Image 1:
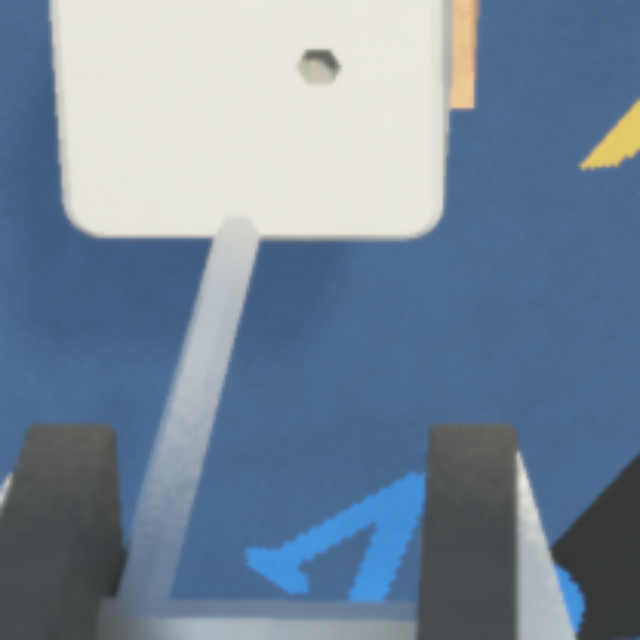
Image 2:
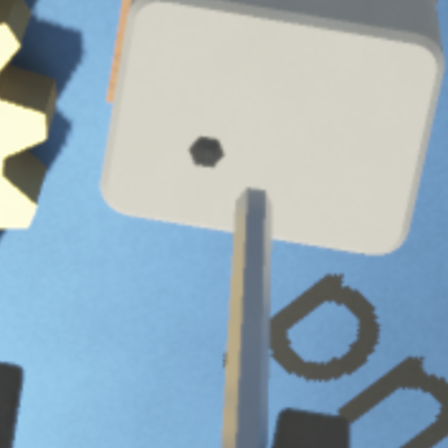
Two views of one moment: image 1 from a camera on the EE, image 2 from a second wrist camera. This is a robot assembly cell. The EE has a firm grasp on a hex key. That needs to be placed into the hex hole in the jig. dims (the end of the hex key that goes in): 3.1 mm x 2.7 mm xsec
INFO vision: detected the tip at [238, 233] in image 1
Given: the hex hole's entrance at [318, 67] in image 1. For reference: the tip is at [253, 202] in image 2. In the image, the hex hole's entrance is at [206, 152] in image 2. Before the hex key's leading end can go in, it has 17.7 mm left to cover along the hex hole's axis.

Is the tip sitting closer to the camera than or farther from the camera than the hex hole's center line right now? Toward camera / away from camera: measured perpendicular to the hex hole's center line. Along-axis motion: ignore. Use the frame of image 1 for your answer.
Farther

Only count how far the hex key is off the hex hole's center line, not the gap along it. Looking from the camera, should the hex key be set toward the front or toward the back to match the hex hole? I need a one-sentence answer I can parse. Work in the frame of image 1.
It should be set toward the front.

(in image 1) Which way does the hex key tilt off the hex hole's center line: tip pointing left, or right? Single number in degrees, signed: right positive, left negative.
1

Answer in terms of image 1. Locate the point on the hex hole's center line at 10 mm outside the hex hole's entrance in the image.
[307, 124]

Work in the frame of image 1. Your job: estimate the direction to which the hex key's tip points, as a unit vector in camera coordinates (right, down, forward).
[0.02, -0.32, 0.95]

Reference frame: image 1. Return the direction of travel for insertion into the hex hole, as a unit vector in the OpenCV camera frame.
[0.01, -0.32, 0.95]

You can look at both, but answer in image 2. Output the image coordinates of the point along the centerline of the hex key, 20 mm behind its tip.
[249, 326]

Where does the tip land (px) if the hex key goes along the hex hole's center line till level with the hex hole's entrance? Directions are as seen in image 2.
[260, 114]

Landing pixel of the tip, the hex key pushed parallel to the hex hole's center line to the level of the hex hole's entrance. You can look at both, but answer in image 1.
[264, 123]
